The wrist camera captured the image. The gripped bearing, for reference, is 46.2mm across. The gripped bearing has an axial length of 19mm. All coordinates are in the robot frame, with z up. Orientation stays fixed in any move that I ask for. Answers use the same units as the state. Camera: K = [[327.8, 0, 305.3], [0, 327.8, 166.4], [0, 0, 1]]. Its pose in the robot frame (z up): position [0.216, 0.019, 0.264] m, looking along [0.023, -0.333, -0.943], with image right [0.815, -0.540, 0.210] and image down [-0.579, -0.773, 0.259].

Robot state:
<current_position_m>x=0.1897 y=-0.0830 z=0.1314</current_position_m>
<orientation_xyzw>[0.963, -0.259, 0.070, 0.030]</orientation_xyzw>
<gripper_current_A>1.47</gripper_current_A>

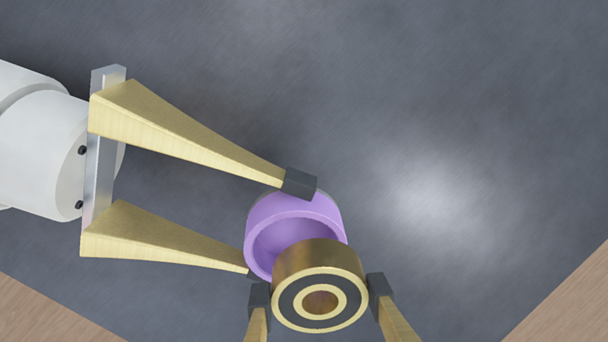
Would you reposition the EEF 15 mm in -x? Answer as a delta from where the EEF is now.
x=-0.0150 y=0.0000 z=0.0000
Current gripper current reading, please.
1.47 A
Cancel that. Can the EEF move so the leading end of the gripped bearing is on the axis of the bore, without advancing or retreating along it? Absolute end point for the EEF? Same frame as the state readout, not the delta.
x=0.1823 y=-0.0759 z=0.1306
